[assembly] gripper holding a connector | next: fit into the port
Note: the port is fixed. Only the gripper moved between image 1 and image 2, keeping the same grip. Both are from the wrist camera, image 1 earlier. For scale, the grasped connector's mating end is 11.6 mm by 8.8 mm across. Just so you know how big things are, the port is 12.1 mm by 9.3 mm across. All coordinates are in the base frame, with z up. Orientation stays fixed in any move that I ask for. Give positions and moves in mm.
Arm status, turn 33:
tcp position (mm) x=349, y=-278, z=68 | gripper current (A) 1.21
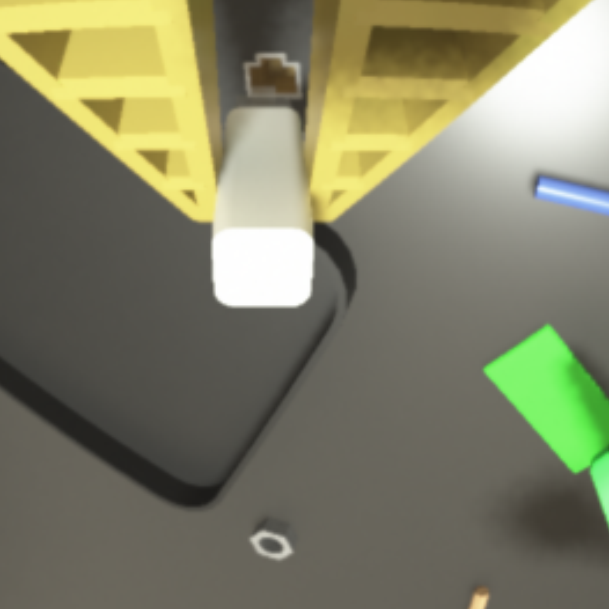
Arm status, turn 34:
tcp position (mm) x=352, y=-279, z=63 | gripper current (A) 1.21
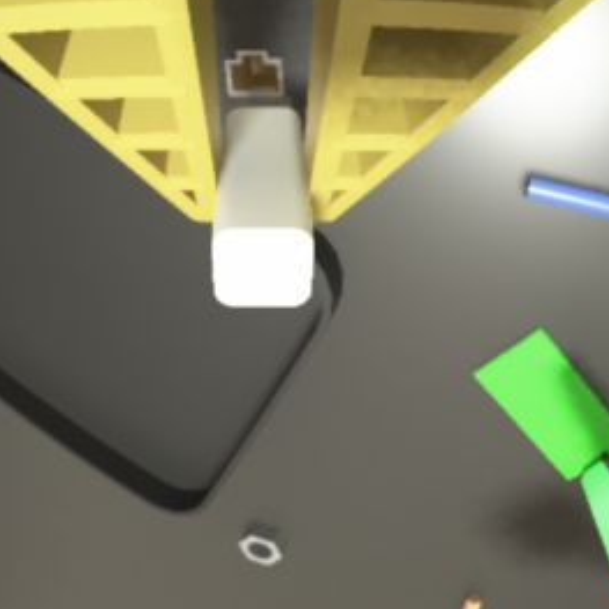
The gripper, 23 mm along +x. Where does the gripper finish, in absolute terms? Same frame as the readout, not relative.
x=375, y=-279, z=63

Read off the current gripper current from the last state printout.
1.21 A

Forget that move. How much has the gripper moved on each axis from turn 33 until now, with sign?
x=3, y=-1, z=-5
